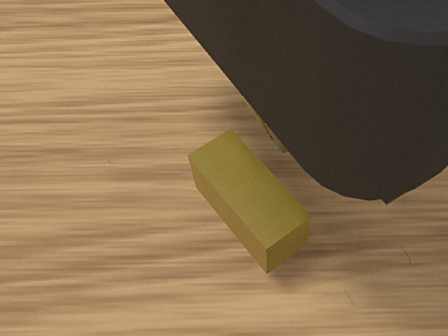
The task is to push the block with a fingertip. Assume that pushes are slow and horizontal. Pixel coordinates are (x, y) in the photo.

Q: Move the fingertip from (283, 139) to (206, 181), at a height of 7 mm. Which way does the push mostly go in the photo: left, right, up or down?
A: left

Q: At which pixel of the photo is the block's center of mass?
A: (248, 200)

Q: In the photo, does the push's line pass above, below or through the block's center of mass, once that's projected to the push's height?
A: Above it

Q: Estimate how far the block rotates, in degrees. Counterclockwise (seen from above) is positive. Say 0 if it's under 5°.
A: 52
